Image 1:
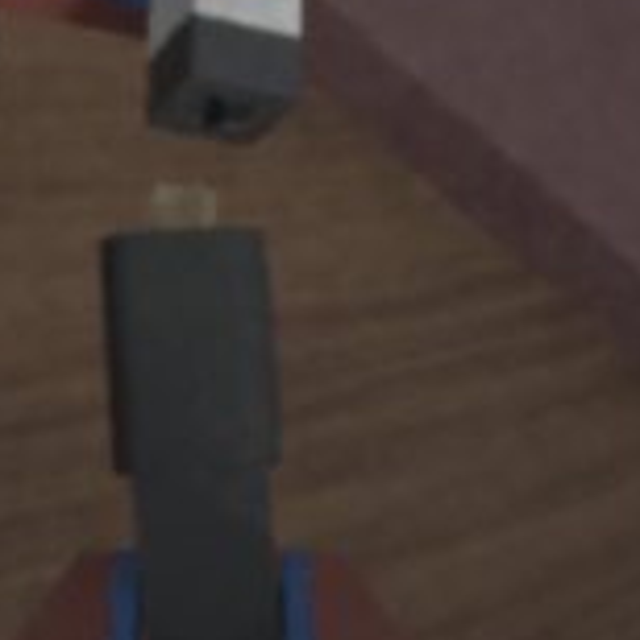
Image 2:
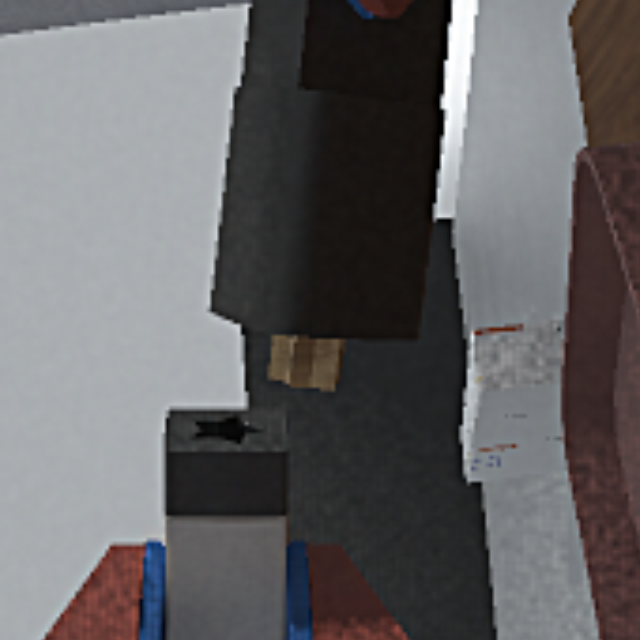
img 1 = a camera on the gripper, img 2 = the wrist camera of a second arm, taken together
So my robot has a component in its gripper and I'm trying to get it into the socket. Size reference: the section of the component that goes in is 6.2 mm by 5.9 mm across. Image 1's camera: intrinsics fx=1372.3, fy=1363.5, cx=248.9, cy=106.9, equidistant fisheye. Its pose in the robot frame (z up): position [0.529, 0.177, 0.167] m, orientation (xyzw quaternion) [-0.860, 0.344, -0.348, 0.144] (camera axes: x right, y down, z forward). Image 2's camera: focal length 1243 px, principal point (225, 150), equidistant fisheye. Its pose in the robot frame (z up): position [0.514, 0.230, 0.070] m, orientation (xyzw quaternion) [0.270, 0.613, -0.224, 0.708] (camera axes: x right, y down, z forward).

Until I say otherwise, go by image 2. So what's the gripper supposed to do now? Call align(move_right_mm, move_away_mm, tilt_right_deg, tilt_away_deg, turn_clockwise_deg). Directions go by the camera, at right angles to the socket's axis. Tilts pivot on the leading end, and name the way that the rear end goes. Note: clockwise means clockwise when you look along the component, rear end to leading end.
align(-6.8, 0.7, -6, -9, 24)
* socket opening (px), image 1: (221, 114)
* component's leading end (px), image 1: (178, 189)
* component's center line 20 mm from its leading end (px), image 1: (195, 420)
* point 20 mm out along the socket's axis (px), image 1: (217, 343)
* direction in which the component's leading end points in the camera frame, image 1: [-0.08, -0.95, 0.29]
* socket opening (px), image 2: (225, 429)
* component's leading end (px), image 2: (306, 383)
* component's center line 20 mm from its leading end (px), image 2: (334, 147)
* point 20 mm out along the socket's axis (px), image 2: (225, 201)
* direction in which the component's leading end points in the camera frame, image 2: [-0.11, 0.99, 0.00]
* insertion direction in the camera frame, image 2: [0.00, 0.99, 0.15]
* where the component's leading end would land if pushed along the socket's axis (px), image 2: (305, 432)
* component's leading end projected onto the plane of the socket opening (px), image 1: (180, 142)
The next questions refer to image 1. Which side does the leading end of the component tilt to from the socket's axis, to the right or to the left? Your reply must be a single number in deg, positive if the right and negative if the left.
-5
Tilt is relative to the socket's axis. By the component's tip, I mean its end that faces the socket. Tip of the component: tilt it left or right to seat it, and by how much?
Right by 5°
